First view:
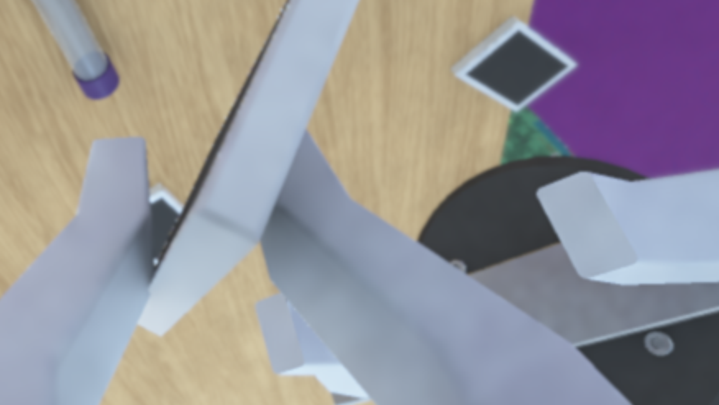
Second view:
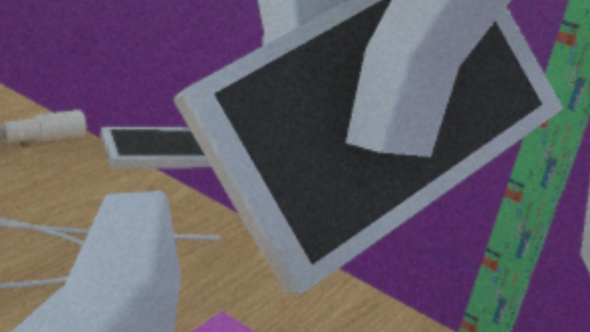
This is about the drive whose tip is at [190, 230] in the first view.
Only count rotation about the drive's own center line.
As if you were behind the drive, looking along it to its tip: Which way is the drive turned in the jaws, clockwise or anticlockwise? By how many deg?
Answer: Clockwise, 29°
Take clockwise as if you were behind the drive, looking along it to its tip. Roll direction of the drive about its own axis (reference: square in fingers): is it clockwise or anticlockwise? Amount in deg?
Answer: Clockwise, 29°
